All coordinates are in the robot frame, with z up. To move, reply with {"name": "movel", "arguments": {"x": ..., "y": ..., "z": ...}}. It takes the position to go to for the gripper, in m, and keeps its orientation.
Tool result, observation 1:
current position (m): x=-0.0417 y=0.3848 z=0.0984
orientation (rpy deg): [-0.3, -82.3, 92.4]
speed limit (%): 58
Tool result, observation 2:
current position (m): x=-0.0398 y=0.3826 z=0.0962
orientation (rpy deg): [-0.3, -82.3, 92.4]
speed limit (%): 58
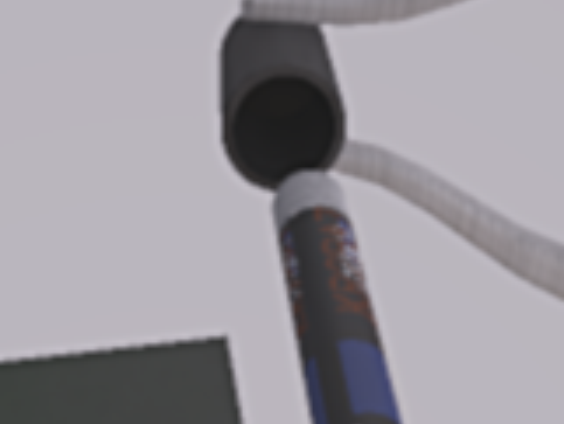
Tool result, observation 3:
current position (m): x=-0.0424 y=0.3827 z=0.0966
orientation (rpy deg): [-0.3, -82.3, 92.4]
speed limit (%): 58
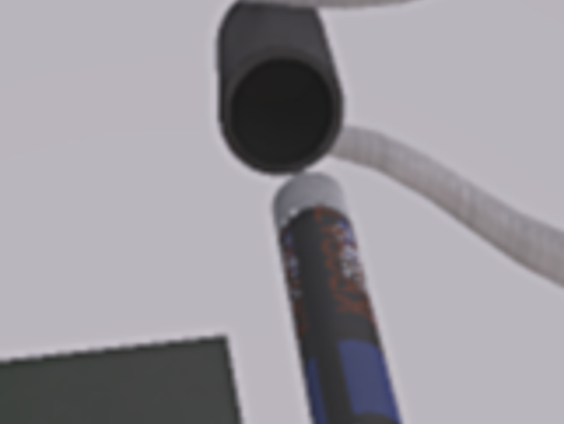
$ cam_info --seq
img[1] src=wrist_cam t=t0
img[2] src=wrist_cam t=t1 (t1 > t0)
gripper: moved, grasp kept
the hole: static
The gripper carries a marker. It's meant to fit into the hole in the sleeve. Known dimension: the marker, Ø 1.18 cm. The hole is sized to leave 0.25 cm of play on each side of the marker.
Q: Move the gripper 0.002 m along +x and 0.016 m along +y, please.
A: {"name": "movel", "arguments": {"x": -0.0404, "y": 0.3987, "z": 0.0966}}
